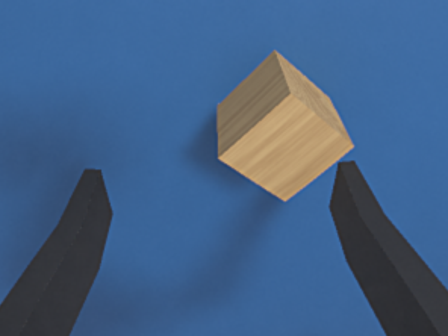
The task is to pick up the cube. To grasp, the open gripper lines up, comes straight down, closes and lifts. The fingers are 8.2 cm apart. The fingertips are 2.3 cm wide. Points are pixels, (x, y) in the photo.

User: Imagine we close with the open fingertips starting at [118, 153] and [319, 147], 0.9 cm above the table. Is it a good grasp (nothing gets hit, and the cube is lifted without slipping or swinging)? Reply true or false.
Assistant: false
